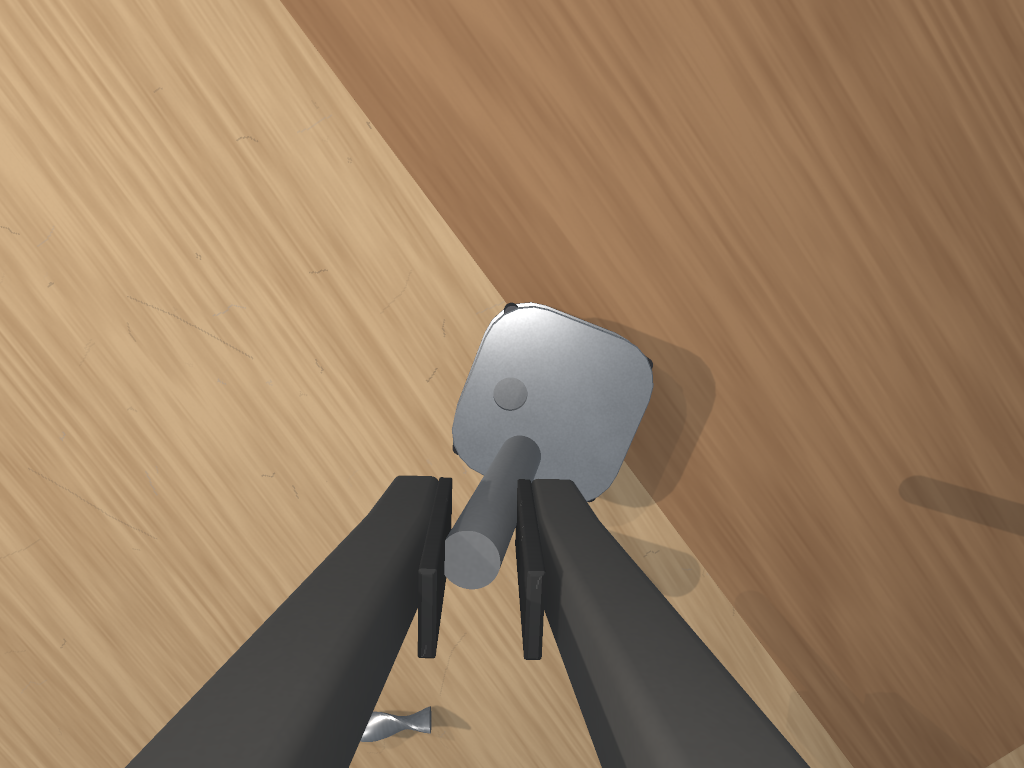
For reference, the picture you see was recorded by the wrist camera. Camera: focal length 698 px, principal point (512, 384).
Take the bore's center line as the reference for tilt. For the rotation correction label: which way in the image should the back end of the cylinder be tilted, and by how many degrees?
Right, 10.3°

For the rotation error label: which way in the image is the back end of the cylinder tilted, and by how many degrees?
Left, 10.3°

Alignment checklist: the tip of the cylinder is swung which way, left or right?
right
